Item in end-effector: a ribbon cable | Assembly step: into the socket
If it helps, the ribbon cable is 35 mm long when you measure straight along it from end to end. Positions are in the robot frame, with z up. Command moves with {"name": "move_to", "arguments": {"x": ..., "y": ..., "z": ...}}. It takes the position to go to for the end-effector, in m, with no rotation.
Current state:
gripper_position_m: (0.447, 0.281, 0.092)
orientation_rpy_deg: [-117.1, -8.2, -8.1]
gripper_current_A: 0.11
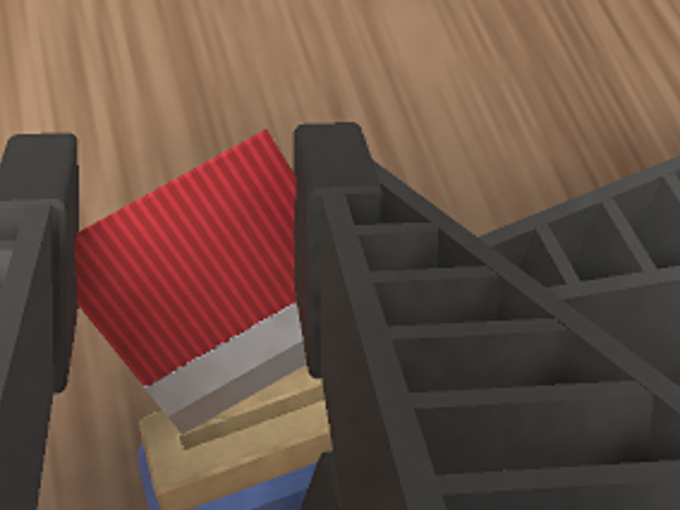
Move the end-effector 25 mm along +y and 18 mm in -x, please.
{"name": "move_to", "arguments": {"x": 0.429, "y": 0.306, "z": 0.092}}
